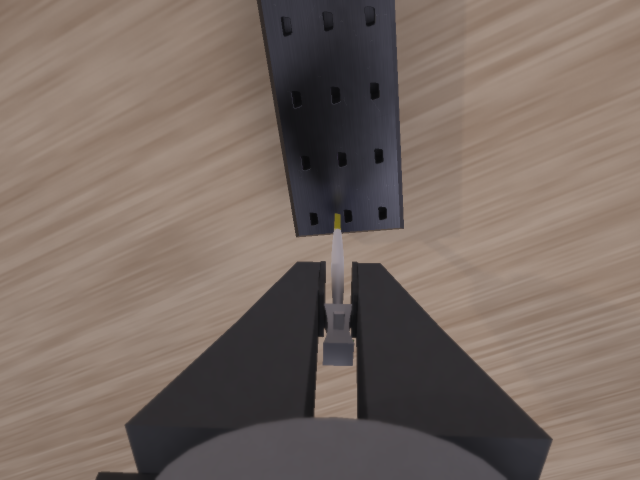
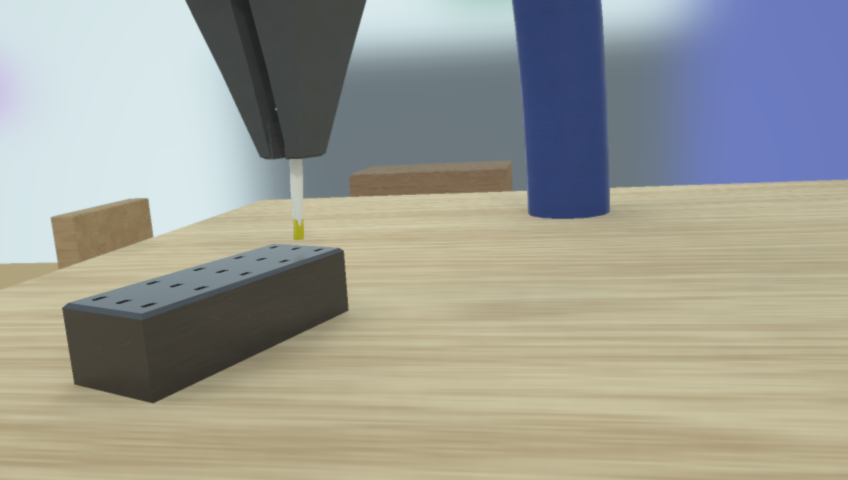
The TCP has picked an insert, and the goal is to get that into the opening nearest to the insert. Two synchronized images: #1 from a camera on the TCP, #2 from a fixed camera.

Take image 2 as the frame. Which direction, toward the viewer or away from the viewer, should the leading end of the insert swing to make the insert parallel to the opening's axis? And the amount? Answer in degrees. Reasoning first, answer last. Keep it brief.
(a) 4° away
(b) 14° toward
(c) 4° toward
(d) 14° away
If it were straight, the insert would be seen about 80° from end-on
It's seen about 84° from end-on
Its tail end leans 84 - 80 = 4° away from the viewer, so its leading end points toward the viewer
Answer: a
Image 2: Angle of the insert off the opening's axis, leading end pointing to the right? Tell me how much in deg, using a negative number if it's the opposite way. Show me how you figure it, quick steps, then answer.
Leading end at [298, 239]
30 mm back along its center line: [296, 173]
If it were straight, that would be at [292, 174]
The difference has a component of 3.7 px to the right
At about 2.25 px/mm, that's 3.7 / 2.25 = 1.6 mm
Its tail end leans asin(1.6 / 30) = 3° that way, so its leading end points to the left
Answer: -3
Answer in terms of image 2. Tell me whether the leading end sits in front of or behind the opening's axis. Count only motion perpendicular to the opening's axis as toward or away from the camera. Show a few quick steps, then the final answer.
Image 2: leading end at [298, 239], opening at [295, 248]
Image 1: leading end at [337, 218], opening at [348, 216]
Let g be the gap along the axis, d the offset away from image 2's camera, and s the offset to the right in image 2
s ≈ 1.6 mm
In image 2 it looks 3.9 mm out along the axis: 0.98 g + 0.19 d = 3.9
In image 1 it looks -4.0 mm across the axis (right is positive): 0.71 d - 0.7 s = -4.0
Solving: g = 4.8 mm, d = -4.1 mm
Answer: In front
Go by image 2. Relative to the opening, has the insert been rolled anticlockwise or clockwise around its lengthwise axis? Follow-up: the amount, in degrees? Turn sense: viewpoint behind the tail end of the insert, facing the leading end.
8° clockwise
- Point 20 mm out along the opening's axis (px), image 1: [348, 244]
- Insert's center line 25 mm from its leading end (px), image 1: [337, 261]
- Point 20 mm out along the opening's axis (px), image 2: [291, 205]
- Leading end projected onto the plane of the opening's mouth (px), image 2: [299, 249]
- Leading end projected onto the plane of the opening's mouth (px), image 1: [337, 212]
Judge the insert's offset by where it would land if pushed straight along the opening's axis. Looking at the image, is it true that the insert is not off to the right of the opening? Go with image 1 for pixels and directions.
Yes
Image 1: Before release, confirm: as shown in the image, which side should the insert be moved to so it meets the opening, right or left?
Right
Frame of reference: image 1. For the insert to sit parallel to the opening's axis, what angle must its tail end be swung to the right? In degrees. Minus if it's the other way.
-1
